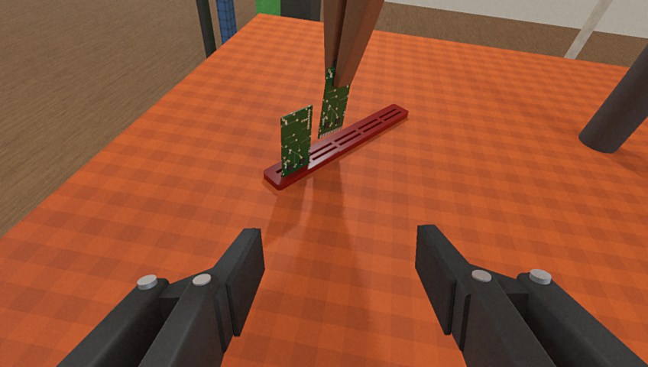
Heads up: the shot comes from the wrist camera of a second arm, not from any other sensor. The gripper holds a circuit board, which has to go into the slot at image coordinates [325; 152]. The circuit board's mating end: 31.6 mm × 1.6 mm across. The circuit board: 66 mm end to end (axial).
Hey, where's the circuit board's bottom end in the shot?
(330, 134)
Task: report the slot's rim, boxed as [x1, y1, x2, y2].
[311, 145, 337, 160]
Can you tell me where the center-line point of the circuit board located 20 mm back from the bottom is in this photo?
(333, 115)
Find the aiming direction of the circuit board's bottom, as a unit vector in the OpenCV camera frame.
[-0.14, 0.75, 0.65]
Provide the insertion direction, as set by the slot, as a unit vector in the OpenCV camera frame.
[-0.09, 0.72, 0.69]
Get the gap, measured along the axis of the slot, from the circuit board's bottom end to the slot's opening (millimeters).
17.2
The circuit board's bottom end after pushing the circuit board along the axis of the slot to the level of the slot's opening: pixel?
(328, 148)
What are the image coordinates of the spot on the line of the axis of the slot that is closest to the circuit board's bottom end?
(326, 138)
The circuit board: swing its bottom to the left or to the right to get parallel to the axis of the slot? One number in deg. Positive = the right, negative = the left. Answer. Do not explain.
3
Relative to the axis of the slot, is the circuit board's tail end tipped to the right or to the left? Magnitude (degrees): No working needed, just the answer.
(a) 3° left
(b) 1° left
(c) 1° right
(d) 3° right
d
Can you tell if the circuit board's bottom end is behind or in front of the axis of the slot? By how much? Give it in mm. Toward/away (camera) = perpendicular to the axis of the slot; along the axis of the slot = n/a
7.8 mm behind
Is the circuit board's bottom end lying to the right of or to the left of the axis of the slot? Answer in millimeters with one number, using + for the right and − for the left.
2.7
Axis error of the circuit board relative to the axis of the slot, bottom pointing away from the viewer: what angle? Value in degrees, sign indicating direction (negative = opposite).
-3
